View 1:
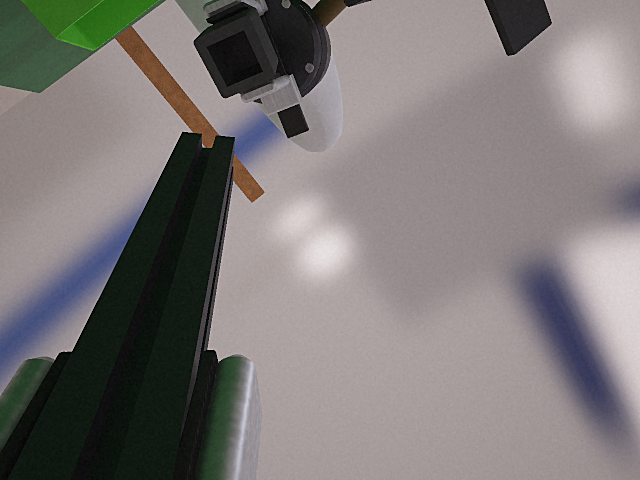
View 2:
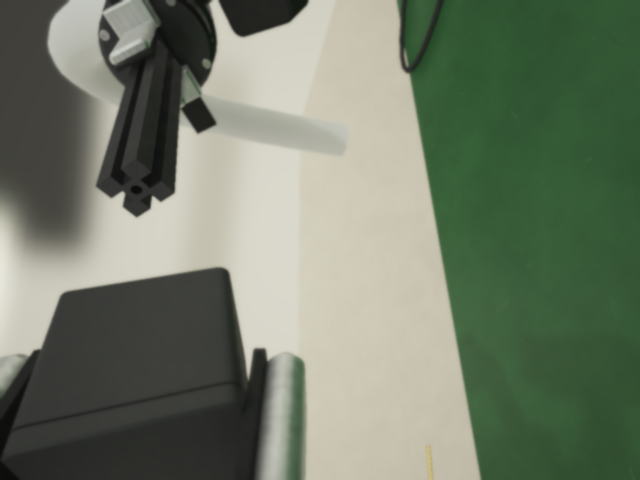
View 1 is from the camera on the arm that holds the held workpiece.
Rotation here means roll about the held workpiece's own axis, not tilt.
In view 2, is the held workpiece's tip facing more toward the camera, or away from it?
Toward
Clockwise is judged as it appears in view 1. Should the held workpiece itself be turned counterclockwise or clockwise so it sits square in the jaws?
Counterclockwise
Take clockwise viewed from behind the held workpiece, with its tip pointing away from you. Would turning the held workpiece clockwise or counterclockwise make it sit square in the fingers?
Counterclockwise
